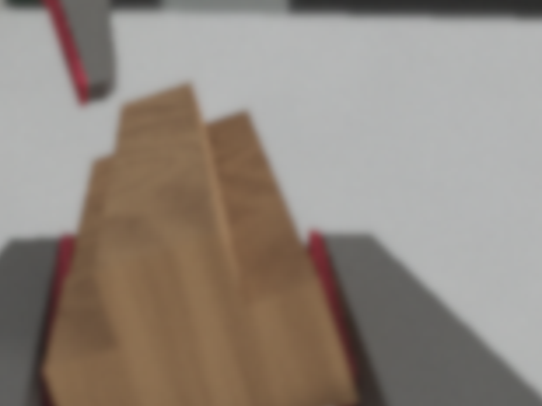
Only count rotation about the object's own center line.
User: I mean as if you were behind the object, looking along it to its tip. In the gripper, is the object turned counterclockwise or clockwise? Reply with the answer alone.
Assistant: counterclockwise

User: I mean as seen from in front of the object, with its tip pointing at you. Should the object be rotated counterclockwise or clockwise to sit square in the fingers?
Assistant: counterclockwise

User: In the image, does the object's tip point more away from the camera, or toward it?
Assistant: away
